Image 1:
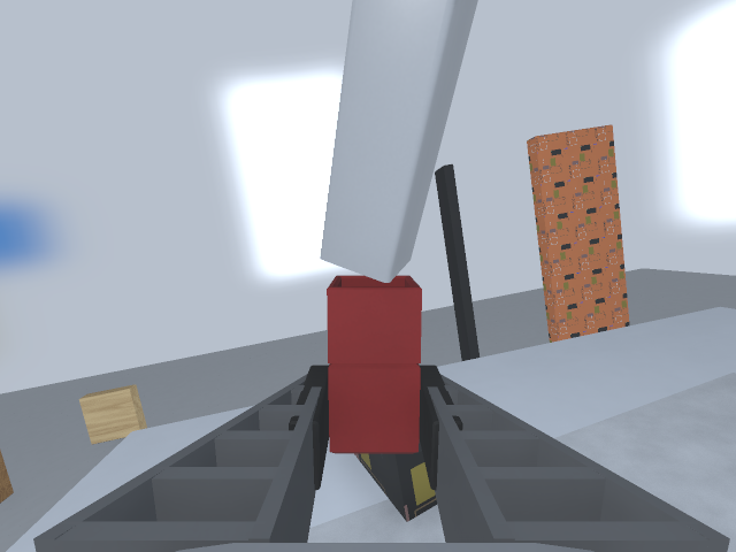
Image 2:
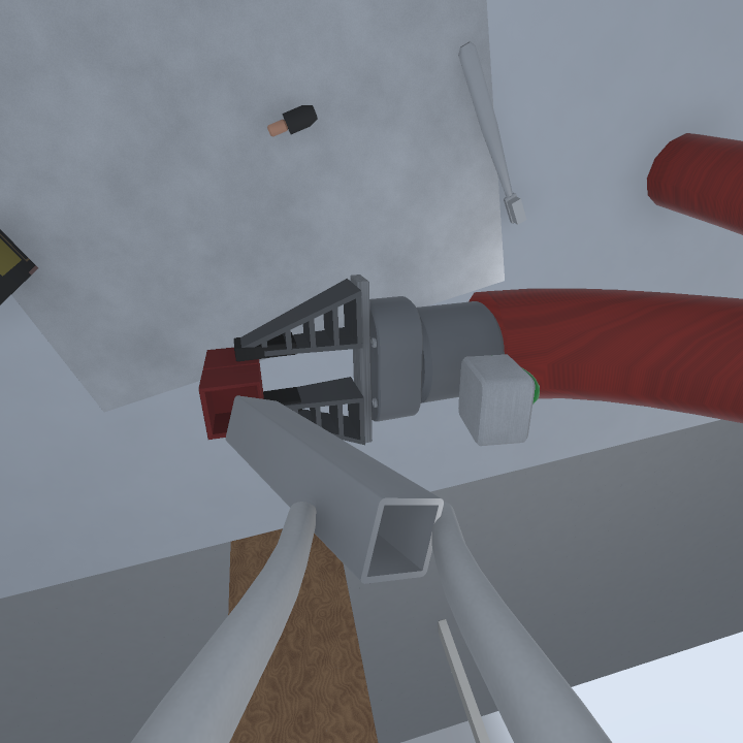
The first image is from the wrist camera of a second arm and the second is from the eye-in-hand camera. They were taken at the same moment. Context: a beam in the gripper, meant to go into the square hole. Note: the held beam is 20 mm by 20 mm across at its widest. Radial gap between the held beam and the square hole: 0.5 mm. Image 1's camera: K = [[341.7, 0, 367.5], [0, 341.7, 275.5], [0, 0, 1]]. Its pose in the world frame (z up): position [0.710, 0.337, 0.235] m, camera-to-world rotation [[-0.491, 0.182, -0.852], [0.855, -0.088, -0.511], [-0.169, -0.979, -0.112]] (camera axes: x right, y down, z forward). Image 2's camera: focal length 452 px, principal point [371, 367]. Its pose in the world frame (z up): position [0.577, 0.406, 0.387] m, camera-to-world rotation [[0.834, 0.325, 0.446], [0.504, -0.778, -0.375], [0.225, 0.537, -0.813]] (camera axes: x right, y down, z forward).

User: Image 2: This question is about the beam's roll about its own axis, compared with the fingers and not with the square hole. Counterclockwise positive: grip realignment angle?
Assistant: +16°
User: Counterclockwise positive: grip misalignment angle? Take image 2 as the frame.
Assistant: -16°
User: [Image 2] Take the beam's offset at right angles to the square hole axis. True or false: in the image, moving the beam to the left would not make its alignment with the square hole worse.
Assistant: True
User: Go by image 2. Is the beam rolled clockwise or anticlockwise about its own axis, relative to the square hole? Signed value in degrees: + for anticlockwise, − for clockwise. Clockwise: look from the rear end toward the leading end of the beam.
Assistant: -22
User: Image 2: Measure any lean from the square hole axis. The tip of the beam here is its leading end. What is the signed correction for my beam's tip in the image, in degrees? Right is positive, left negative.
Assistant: 18°
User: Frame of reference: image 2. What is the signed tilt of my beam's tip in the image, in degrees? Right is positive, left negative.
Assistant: -18°
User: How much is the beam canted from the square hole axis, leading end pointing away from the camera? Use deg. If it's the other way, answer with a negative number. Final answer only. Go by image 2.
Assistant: 13
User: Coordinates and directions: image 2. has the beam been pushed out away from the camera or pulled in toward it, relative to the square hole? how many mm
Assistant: pushed out away from the camera, 0.7 mm
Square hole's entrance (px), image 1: [373, 280]
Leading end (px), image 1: [367, 258]
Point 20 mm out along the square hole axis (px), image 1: [373, 213]
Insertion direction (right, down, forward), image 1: [0.00, 0.99, 0.13]
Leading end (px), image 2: [252, 420]
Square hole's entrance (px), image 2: [233, 411]
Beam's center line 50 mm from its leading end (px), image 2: [301, 458]
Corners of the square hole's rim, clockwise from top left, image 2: [204, 393], [255, 387], [260, 428], [212, 435]
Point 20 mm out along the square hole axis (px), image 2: [232, 435]
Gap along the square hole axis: 7.3 mm
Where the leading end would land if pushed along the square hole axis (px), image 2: [252, 412]
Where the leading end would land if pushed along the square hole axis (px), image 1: [367, 284]
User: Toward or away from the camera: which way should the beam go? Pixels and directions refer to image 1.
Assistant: Away from the camera
